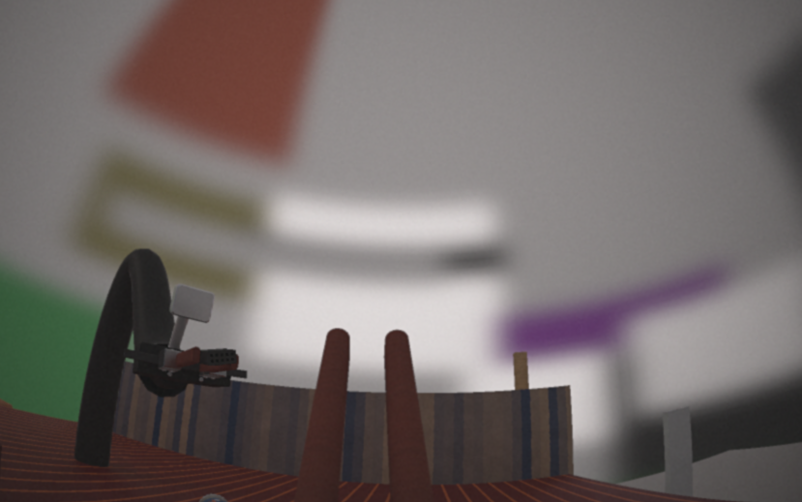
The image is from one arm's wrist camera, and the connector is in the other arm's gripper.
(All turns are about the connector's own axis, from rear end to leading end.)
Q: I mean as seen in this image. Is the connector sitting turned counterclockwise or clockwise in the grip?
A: Counterclockwise

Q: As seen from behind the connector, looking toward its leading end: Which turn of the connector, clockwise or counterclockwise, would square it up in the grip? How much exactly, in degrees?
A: Counterclockwise, 13 degrees

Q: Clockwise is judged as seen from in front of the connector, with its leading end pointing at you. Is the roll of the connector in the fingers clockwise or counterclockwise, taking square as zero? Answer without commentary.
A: Counterclockwise
